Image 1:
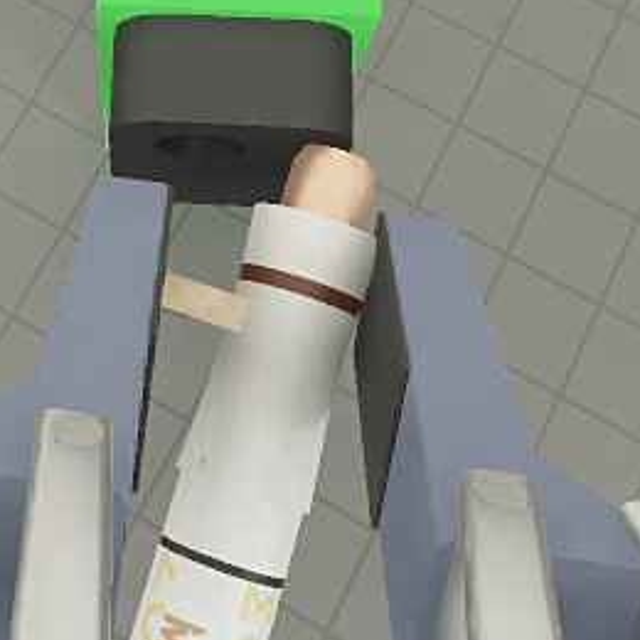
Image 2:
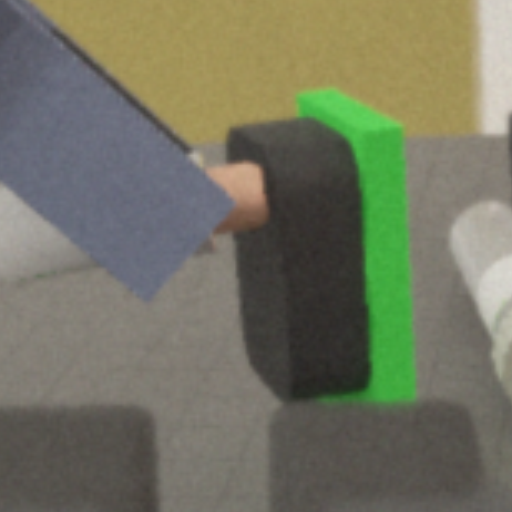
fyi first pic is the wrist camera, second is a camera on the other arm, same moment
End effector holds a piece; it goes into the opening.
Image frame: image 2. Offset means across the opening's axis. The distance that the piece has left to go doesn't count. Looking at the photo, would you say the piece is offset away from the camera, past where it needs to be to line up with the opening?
No

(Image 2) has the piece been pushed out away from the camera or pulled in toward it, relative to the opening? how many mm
pulled in toward the camera, 17.8 mm

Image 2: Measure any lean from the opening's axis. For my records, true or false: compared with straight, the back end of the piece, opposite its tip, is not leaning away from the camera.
False
